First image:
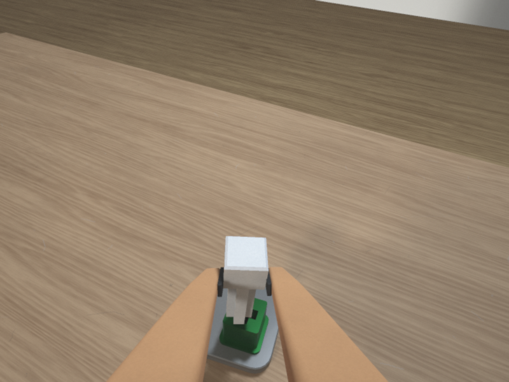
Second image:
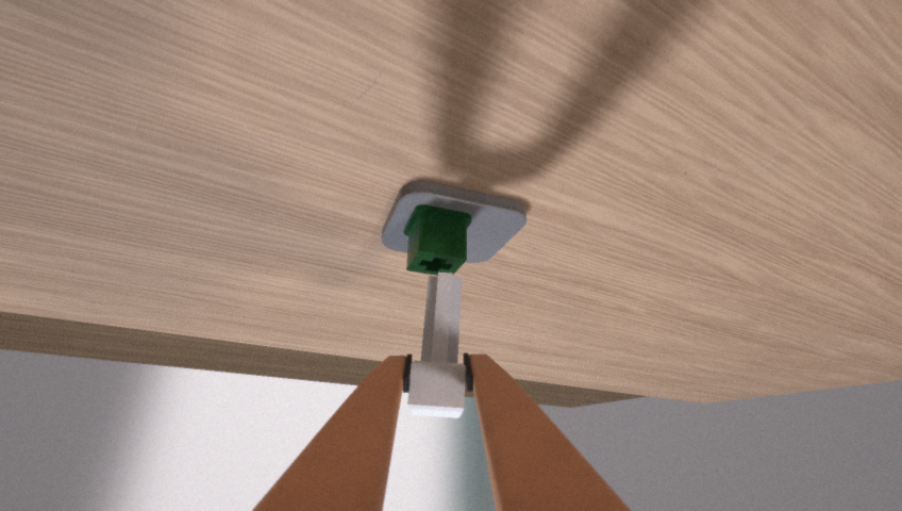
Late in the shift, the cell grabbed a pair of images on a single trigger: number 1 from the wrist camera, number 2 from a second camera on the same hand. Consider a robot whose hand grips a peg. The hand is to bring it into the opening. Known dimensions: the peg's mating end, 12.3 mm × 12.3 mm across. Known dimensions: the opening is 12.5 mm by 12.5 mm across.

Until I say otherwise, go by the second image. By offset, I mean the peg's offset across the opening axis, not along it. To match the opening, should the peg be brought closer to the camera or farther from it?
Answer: Farther
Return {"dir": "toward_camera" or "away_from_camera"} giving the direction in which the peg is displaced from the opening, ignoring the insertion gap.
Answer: {"dir": "toward_camera"}
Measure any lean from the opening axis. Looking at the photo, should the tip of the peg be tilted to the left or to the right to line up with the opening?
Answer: To the left.
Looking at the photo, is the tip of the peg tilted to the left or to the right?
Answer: To the right.
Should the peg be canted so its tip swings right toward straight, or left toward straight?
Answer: Left
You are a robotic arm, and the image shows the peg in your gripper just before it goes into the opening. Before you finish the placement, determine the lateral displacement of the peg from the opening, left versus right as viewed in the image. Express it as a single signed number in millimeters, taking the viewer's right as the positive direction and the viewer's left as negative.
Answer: +3.6 mm
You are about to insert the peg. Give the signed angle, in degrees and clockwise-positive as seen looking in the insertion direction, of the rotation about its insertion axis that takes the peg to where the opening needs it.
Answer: +18°
